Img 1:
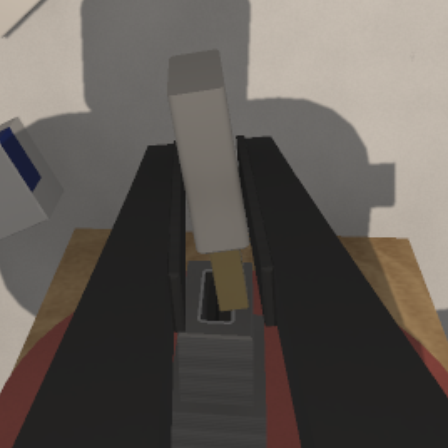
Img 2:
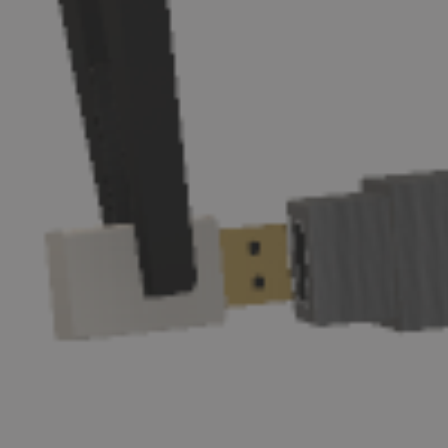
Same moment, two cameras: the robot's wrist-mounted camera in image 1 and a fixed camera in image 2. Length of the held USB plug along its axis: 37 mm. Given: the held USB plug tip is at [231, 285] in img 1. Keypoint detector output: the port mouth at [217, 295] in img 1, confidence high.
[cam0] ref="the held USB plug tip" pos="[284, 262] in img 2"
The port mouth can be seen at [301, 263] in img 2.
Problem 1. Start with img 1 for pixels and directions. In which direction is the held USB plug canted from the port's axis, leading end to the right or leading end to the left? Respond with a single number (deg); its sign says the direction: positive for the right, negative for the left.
7
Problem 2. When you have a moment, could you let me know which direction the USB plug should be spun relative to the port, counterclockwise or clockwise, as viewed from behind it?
Clockwise
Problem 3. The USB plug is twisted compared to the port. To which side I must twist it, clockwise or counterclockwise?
Clockwise
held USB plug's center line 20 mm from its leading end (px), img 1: [213, 176]
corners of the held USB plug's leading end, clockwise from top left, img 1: [216, 264], [242, 261], [249, 309], [219, 312]
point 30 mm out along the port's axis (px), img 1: [213, 127]
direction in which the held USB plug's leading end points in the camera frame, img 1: [0.18, 0.93, 0.32]
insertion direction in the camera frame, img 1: [0.05, 0.94, 0.33]
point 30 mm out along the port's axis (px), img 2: [113, 282]
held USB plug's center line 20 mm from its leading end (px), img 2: [165, 275]
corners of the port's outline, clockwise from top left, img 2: [293, 222], [303, 224], [308, 304], [299, 301]
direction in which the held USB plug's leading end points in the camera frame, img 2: [0.90, -0.08, 0.42]
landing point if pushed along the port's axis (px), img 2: [296, 260]
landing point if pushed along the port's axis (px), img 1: [232, 296]
